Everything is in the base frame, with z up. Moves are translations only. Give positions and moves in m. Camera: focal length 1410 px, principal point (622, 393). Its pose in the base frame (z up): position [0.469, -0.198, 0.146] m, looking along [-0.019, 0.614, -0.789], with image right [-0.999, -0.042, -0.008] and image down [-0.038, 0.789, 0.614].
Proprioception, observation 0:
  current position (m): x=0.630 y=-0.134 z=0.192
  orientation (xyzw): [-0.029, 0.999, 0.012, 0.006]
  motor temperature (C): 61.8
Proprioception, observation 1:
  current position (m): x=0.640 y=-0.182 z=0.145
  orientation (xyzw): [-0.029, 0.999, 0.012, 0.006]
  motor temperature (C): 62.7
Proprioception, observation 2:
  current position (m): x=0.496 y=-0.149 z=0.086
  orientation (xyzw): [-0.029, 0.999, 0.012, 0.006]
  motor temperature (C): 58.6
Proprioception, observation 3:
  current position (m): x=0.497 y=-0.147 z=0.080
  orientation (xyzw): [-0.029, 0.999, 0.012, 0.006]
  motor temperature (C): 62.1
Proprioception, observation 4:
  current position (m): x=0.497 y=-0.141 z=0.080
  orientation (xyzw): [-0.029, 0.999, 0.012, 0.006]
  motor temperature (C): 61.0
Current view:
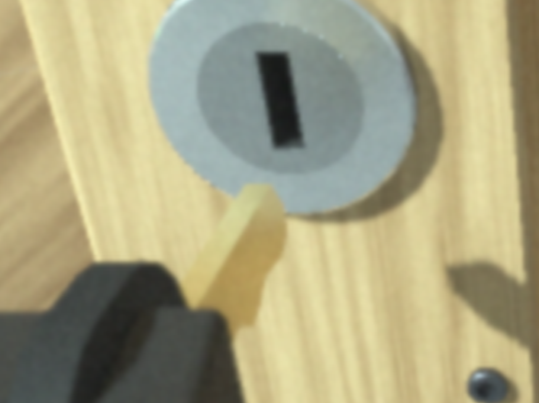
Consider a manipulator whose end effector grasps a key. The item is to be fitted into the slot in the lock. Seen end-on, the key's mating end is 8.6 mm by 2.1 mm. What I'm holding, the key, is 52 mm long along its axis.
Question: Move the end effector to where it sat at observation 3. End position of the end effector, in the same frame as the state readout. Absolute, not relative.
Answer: x=0.497 y=-0.147 z=0.080

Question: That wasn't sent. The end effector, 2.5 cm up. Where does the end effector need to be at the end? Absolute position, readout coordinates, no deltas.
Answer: x=0.497 y=-0.141 z=0.105
